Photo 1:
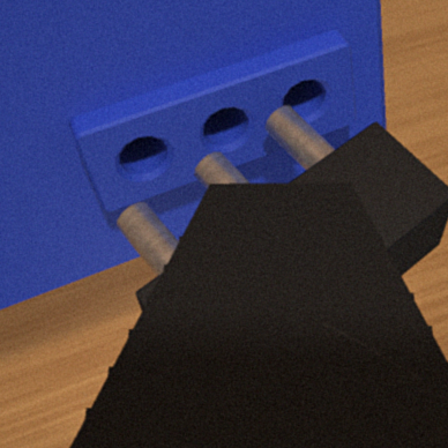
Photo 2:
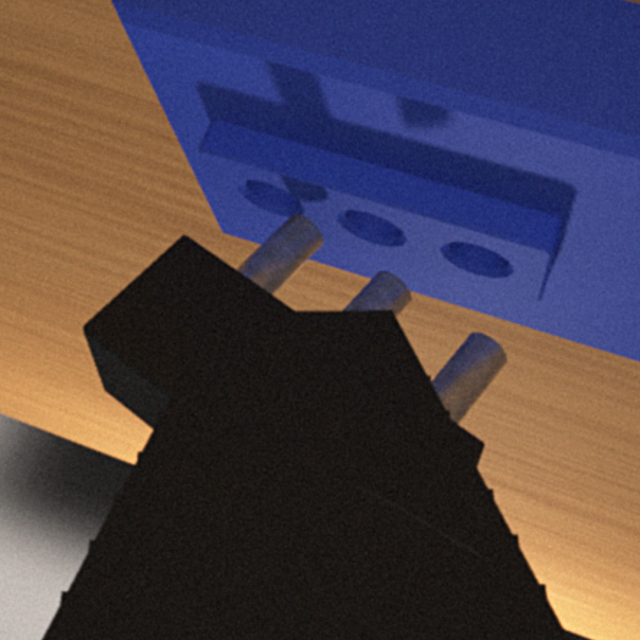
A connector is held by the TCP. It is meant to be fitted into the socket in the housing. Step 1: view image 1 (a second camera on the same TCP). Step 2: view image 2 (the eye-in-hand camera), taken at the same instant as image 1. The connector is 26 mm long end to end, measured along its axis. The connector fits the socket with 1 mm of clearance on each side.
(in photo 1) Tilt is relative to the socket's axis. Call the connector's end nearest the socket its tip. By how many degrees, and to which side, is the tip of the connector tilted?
15° to the left
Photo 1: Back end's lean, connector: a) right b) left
a
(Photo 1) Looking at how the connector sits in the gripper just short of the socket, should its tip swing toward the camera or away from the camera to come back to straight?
Its tip should swing 17° away from the camera.
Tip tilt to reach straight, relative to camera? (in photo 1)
17° away from the camera.
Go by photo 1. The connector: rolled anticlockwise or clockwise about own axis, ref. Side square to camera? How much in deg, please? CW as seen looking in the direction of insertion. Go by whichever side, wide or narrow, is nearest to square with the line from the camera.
18° clockwise
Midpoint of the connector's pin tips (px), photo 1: (208, 165)
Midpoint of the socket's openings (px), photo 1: (227, 129)
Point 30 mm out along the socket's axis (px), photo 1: (311, 288)
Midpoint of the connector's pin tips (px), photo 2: (393, 287)
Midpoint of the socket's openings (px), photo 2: (371, 228)
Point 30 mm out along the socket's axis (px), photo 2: (270, 490)
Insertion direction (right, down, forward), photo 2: [0.35, -0.87, 0.34]
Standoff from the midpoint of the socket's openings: 5.6 mm
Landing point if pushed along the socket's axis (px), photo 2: (410, 241)
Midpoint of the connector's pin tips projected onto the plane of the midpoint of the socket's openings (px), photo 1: (196, 139)
